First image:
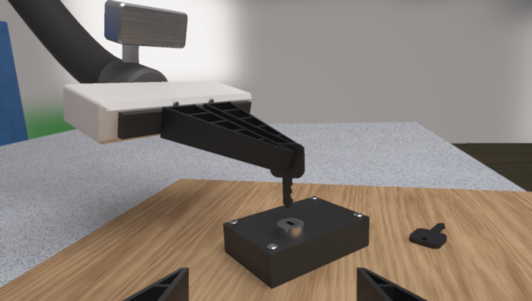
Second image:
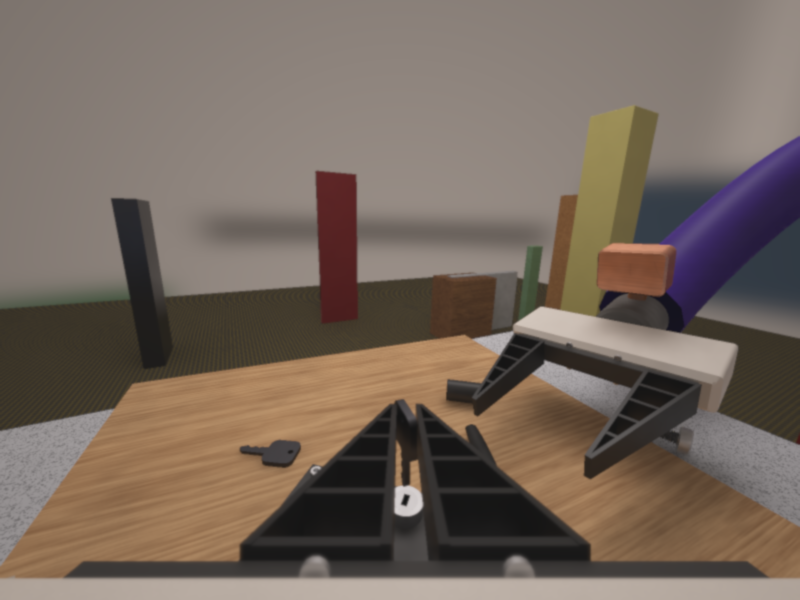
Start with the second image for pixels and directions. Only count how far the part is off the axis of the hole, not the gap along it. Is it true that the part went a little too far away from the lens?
No
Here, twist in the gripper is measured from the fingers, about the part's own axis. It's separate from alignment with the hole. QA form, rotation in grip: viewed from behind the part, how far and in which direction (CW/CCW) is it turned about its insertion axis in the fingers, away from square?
19° CCW
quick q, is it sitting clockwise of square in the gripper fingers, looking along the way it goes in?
no
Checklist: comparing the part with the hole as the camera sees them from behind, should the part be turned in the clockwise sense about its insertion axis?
Yes
